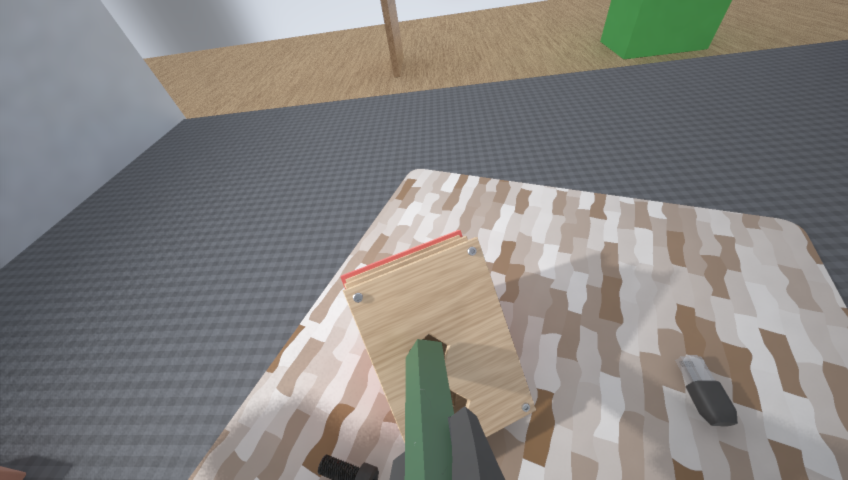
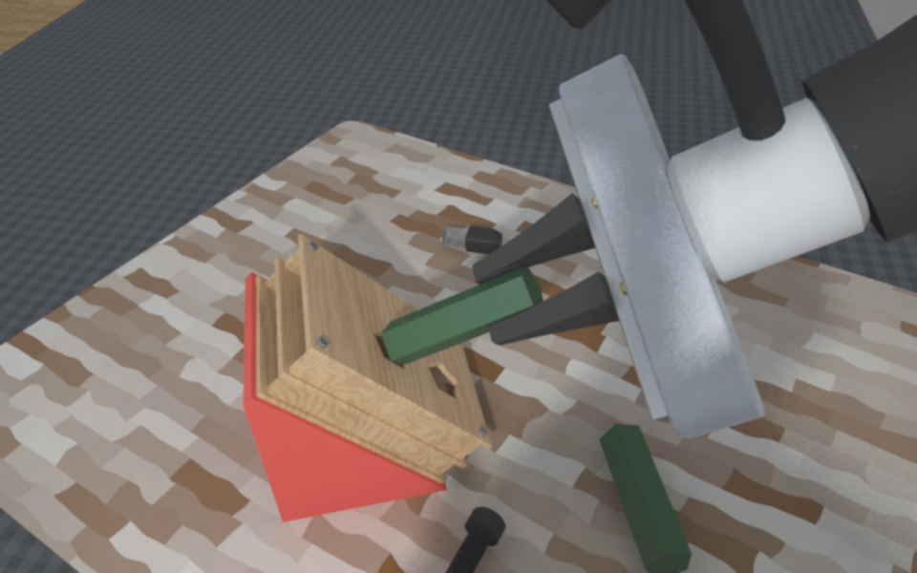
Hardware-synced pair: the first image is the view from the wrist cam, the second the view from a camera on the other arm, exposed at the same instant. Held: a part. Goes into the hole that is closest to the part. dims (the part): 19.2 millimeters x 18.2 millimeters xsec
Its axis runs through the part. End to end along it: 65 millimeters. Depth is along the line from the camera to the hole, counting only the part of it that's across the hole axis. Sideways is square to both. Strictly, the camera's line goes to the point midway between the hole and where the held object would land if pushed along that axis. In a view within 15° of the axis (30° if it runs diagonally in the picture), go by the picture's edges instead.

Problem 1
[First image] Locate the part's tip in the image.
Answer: (426, 354)

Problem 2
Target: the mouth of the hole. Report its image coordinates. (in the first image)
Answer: (430, 354)

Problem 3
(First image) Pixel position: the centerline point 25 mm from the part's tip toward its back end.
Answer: (429, 396)

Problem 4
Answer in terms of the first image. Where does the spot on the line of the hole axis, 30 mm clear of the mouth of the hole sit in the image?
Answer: (447, 386)

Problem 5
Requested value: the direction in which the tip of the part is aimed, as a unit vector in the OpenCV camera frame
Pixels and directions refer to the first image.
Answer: [-0.05, -0.30, 0.95]

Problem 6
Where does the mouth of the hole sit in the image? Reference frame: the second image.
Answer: (392, 349)

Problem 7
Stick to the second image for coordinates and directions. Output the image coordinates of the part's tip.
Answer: (394, 344)

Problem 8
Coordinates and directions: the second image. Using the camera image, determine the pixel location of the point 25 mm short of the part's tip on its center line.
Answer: (446, 323)

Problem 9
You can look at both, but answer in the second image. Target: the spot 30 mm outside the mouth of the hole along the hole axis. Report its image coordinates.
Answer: (443, 305)

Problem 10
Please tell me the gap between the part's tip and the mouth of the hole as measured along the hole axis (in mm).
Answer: 3.9

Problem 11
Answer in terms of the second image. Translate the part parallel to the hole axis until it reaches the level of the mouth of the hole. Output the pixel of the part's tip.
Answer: (388, 349)

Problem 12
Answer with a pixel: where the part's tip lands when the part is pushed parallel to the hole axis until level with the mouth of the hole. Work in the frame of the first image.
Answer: (424, 351)

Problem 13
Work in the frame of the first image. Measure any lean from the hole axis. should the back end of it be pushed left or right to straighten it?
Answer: right

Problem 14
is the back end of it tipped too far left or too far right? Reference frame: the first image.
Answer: left

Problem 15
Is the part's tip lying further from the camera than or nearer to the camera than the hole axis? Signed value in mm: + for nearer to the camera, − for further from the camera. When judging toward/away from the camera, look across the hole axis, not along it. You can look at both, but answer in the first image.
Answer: 3.1

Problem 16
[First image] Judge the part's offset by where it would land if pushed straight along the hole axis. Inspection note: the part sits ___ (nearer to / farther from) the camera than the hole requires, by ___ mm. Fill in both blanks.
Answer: Nearer to, 3.1 mm

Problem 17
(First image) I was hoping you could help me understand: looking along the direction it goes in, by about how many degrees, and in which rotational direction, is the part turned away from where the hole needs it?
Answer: 25° counterclockwise

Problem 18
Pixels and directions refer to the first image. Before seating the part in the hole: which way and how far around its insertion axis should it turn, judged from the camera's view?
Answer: clockwise 25°

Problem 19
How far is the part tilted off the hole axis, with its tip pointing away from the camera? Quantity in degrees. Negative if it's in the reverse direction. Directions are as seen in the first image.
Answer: -10
